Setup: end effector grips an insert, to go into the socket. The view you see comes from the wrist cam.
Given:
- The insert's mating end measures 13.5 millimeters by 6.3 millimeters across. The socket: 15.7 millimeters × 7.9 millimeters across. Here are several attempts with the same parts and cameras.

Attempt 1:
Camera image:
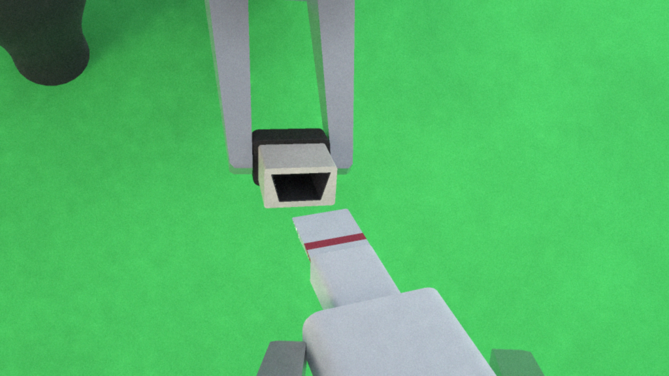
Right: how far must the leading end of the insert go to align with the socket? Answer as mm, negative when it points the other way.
-1.3
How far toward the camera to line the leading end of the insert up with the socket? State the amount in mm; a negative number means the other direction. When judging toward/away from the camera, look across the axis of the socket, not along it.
-3.1
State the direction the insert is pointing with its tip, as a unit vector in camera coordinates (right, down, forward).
[-0.33, -0.52, 0.79]

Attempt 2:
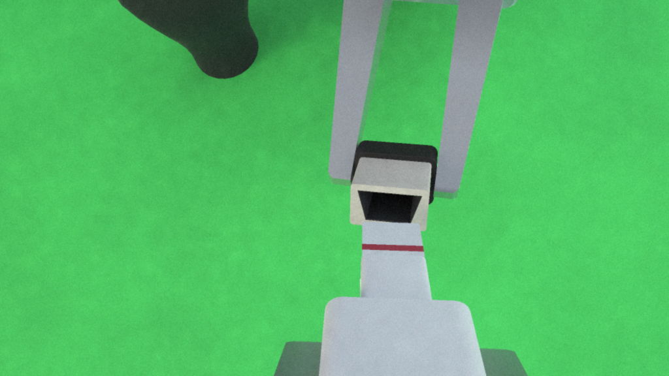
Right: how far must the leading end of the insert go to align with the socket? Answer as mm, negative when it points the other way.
-1.4
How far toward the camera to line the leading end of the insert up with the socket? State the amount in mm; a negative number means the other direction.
0.7
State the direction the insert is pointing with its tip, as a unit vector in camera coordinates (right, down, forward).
[0.04, -0.46, 0.89]

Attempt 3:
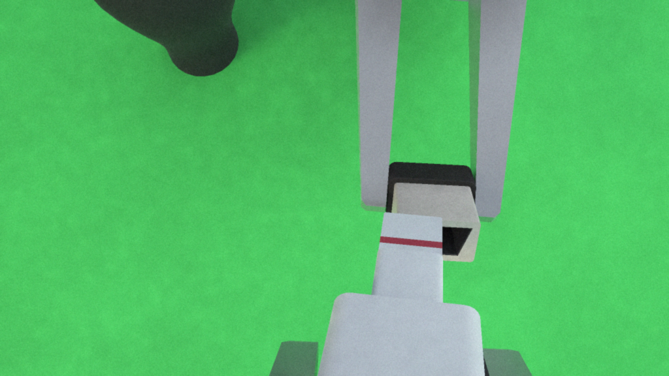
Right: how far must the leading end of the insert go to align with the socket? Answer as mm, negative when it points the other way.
5.2
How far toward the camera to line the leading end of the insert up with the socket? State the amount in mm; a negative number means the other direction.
-6.0
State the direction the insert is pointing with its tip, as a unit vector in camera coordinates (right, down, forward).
[0.15, -0.51, 0.85]
